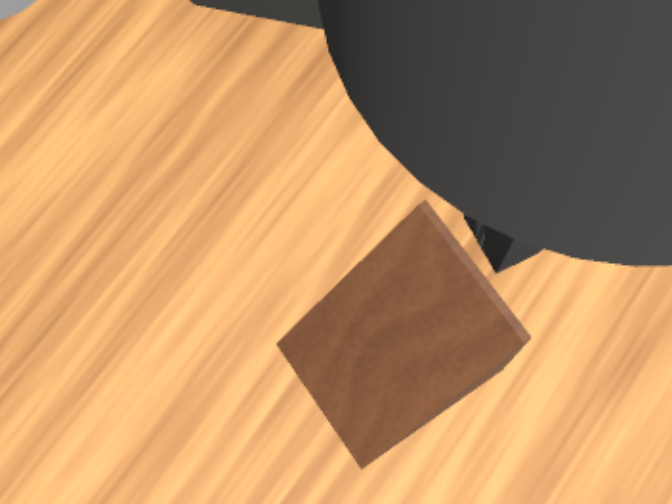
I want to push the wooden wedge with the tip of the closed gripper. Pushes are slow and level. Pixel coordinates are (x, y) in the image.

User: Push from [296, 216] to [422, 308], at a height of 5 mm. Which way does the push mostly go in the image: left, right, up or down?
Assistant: right

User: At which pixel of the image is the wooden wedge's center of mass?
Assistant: [411, 333]

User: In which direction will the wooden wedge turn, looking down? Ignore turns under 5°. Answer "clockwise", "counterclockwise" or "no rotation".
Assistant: clockwise
